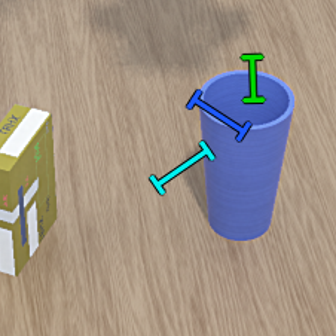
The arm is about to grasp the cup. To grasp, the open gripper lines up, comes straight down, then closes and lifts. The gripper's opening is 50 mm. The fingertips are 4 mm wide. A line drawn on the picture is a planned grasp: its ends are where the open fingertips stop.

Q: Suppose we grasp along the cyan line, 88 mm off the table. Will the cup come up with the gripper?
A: No.
